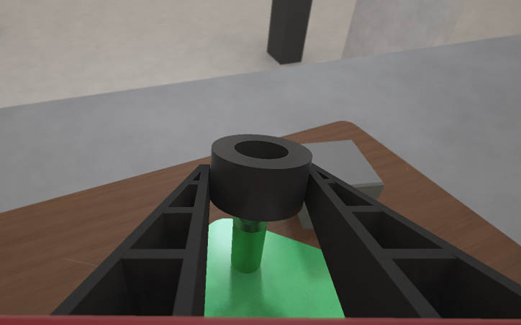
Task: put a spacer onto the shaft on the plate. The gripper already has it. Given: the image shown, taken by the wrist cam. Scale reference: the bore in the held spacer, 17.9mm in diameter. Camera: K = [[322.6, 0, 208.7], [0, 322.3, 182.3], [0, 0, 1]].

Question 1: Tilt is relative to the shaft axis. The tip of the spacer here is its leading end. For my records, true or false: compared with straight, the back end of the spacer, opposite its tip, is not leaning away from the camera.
False

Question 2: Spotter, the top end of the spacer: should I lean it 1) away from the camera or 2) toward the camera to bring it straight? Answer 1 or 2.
2

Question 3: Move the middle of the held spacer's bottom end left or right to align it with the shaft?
left

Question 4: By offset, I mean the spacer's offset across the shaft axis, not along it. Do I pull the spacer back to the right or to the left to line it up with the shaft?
left

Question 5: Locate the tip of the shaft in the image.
(250, 215)

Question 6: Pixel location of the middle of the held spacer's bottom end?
(255, 197)

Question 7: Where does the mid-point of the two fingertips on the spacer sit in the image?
(255, 175)

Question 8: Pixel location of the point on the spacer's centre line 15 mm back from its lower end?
(260, 157)

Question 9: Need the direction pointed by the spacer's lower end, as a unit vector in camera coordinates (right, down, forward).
[-0.05, 0.90, 0.43]

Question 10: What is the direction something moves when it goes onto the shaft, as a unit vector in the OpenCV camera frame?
[0.02, 0.73, 0.68]

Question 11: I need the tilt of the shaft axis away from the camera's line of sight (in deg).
41.3 degrees

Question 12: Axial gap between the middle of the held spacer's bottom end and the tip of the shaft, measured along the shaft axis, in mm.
11 mm

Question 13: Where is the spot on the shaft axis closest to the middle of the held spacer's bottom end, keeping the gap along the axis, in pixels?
(252, 195)

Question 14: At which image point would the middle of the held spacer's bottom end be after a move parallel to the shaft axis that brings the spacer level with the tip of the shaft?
(252, 217)
